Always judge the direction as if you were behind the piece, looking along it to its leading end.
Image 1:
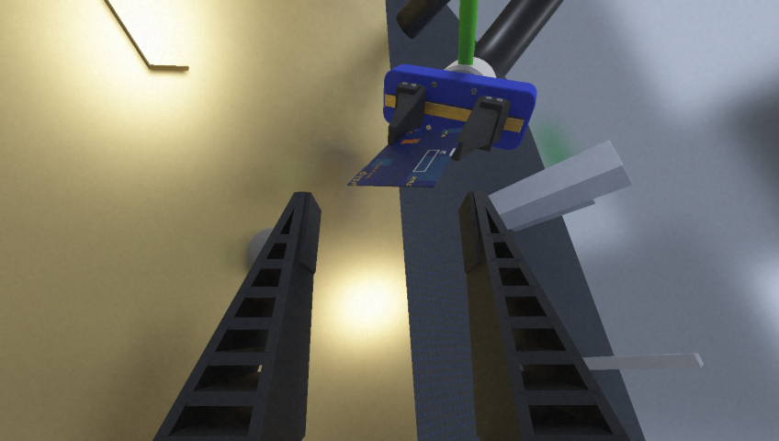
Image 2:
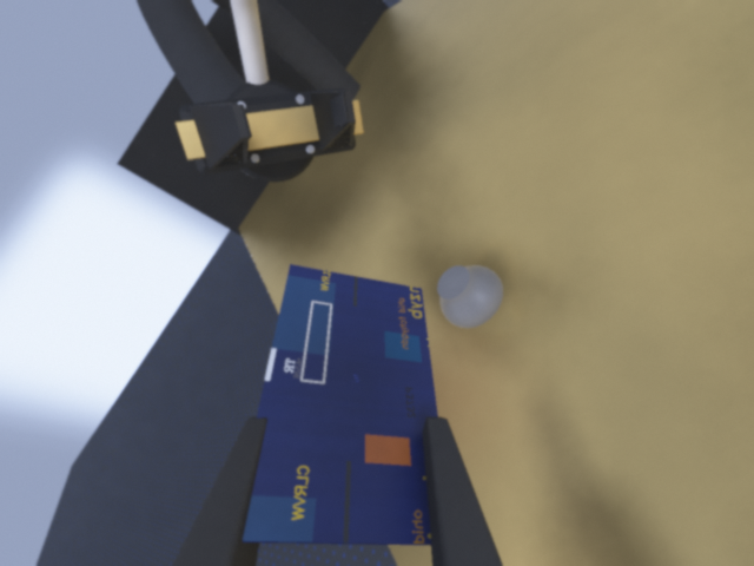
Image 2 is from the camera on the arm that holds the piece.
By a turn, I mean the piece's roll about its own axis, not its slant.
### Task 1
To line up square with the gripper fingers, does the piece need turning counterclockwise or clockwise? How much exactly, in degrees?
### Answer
Counterclockwise, 16°
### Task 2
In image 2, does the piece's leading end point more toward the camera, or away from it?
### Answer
Away
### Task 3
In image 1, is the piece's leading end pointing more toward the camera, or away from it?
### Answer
Toward
